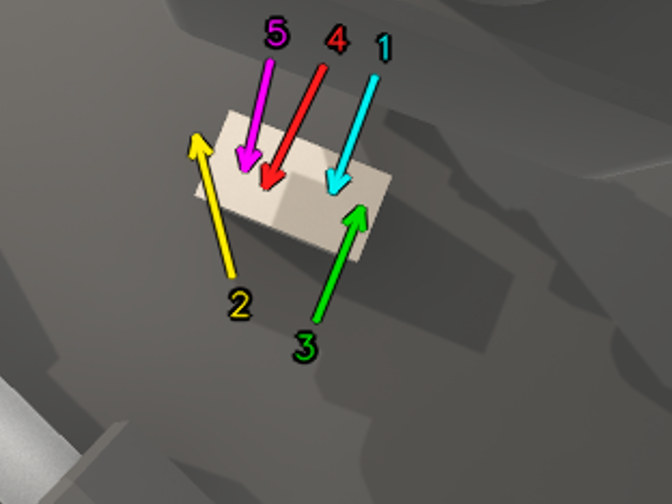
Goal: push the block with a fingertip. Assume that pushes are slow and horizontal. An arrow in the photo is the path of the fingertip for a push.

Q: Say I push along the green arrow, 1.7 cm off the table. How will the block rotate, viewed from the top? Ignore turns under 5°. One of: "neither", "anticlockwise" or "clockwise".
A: anticlockwise
